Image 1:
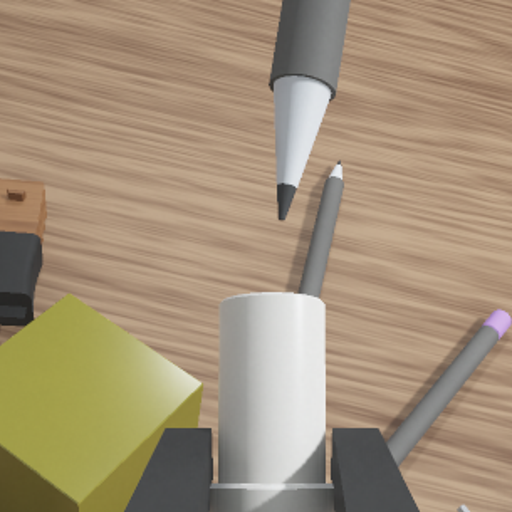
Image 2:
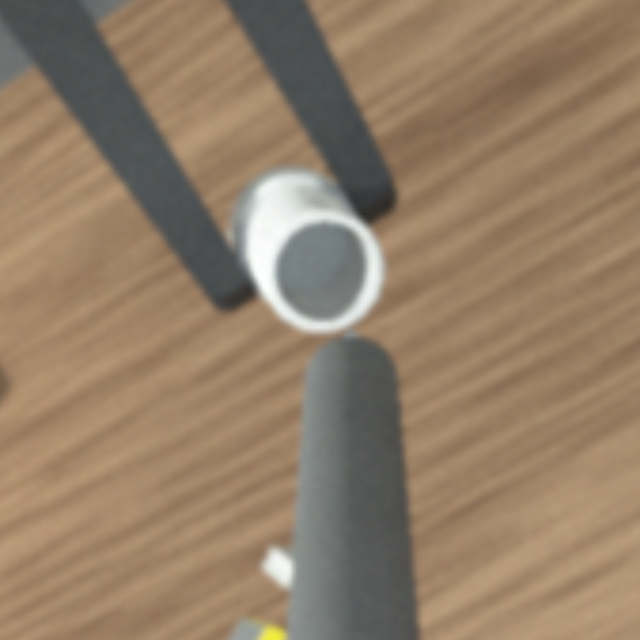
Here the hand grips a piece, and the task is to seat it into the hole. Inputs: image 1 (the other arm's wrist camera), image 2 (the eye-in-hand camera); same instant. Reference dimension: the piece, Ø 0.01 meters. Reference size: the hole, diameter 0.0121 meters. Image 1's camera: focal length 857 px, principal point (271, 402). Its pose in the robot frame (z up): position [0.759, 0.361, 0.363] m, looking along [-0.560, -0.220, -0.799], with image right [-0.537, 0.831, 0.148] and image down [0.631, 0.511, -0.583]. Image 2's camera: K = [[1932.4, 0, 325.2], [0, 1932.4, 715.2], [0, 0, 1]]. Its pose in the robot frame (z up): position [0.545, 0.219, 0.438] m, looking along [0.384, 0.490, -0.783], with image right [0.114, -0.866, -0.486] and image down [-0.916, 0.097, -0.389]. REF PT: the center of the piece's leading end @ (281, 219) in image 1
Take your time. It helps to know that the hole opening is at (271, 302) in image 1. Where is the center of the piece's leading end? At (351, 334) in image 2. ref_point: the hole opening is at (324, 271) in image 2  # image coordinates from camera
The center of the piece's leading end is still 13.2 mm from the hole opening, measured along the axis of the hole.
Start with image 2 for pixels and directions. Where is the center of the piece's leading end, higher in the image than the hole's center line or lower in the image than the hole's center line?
Lower

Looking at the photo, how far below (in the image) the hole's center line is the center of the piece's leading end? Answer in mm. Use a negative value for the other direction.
5

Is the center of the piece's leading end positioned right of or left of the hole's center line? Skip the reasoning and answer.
Right

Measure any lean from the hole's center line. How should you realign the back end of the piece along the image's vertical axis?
Tilt it up

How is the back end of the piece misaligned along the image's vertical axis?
Tilted down
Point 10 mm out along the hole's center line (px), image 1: (271, 231)
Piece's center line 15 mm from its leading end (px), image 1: (297, 120)
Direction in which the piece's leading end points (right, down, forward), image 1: [-0.16, 0.99, -0.07]
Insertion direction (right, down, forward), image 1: [0.00, 1.00, -0.08]
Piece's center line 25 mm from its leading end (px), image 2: (351, 395)
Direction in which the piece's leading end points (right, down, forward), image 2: [0.01, -0.43, 0.90]
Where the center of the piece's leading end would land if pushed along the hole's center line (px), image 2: (336, 313)
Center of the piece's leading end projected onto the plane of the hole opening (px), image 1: (281, 309)

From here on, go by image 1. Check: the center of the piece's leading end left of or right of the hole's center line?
Right

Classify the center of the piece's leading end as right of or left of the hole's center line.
Right
